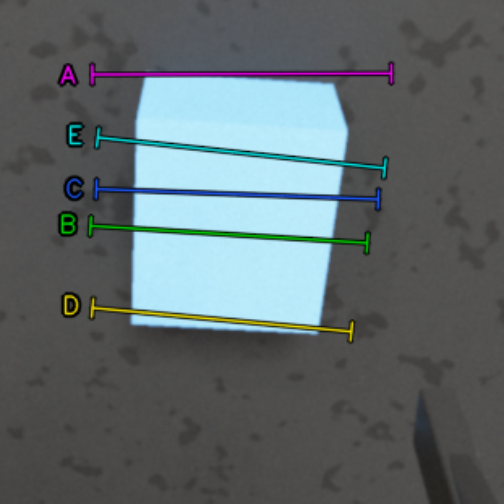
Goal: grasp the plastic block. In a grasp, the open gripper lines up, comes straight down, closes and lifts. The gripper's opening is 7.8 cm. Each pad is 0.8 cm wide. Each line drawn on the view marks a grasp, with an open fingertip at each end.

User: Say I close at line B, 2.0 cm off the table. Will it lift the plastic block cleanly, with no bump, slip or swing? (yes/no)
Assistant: yes
